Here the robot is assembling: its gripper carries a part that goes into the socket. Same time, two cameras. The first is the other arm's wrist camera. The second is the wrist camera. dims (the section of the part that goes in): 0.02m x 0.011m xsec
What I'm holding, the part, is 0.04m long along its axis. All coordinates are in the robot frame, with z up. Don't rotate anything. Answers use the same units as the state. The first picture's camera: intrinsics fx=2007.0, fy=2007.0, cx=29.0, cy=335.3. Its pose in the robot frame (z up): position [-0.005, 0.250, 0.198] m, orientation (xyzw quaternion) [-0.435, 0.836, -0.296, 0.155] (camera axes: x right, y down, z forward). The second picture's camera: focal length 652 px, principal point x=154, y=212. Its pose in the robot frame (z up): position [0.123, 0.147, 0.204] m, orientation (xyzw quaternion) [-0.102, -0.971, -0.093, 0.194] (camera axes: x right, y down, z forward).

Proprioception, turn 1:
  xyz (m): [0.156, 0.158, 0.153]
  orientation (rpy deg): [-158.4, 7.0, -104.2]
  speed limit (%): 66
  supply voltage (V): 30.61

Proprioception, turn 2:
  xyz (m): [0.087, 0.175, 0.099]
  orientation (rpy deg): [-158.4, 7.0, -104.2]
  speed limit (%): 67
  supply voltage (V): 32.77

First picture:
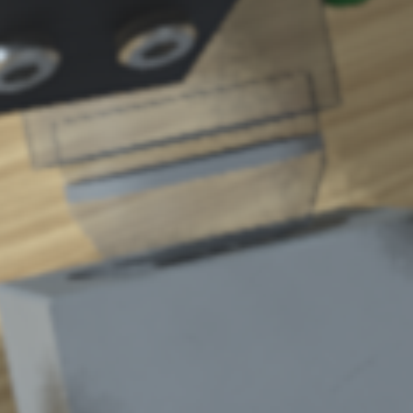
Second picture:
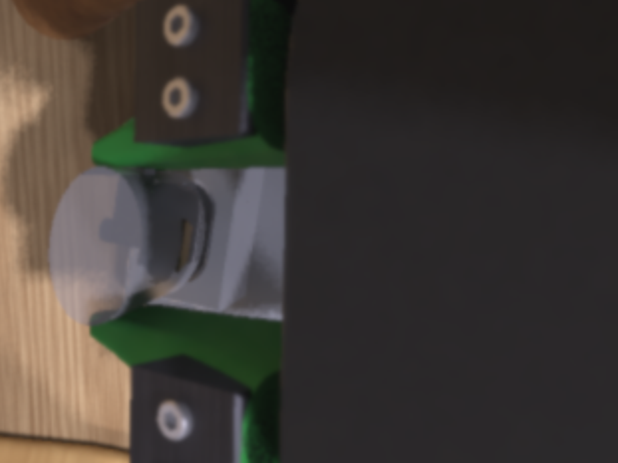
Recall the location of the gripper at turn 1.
[0.156, 0.158, 0.153]
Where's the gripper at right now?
[0.087, 0.175, 0.099]
